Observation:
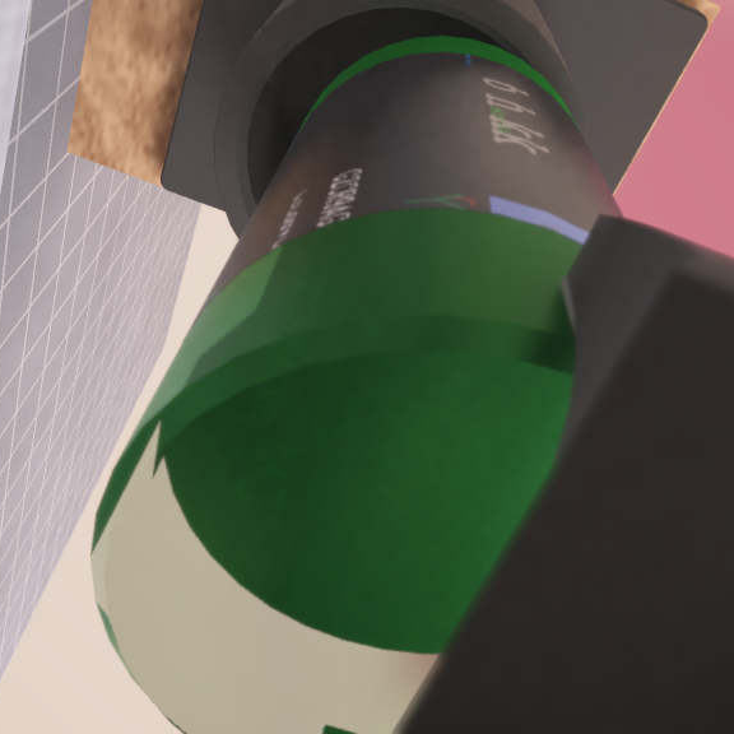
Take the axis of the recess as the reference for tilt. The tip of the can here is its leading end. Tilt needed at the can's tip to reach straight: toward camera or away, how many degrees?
Toward, 3.0°
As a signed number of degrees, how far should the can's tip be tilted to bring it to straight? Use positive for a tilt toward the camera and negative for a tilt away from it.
+3.0°
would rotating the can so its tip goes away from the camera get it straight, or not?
no
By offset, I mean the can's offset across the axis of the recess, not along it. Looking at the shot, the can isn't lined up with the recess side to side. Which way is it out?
Right
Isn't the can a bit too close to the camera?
No
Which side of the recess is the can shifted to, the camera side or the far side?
The far side, 2.1 mm.
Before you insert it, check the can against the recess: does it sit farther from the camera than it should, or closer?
Farther
